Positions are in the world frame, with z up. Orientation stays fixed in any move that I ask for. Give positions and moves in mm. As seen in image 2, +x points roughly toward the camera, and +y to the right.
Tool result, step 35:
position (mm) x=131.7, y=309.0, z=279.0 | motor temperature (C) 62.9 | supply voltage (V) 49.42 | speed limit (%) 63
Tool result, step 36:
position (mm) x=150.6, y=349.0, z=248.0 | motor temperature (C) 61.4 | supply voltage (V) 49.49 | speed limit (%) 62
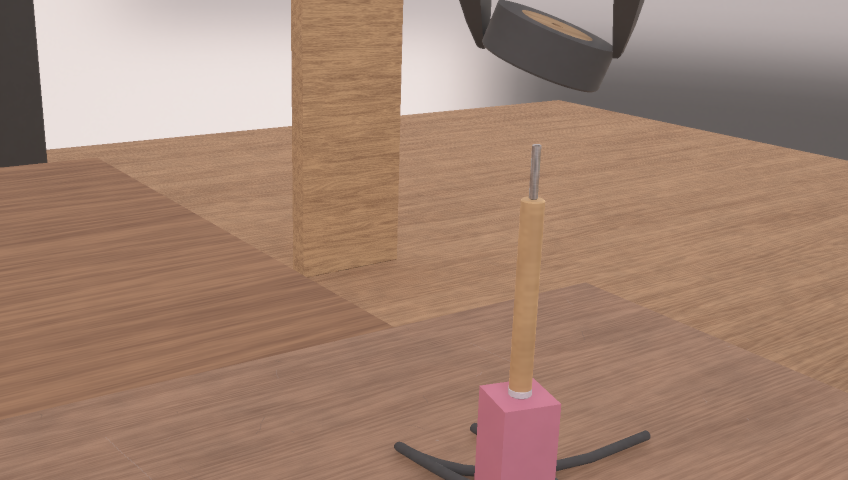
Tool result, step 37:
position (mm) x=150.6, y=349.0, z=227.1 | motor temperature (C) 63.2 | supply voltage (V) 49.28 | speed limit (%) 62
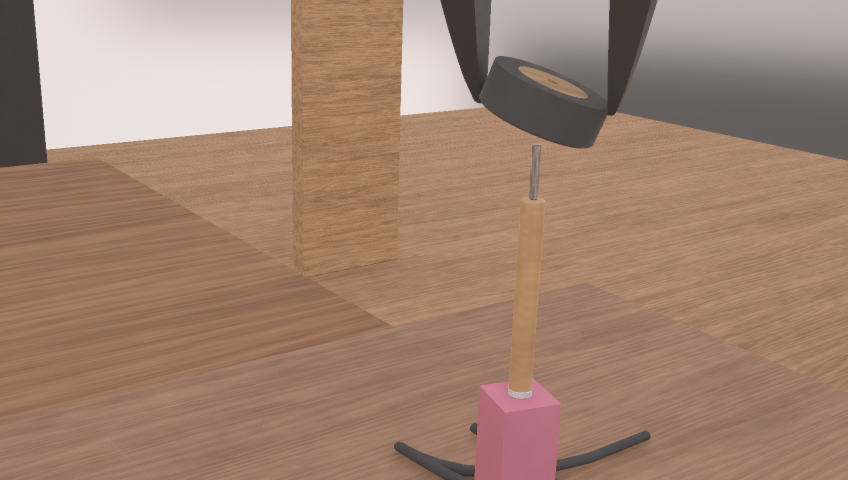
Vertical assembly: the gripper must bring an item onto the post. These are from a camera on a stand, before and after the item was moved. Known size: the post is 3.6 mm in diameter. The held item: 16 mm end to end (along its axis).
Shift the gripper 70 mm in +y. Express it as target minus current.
x=0.0, y=70.0, z=0.0
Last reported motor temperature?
63.2 C
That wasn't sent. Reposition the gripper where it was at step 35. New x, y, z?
x=131.7, y=309.0, z=279.0
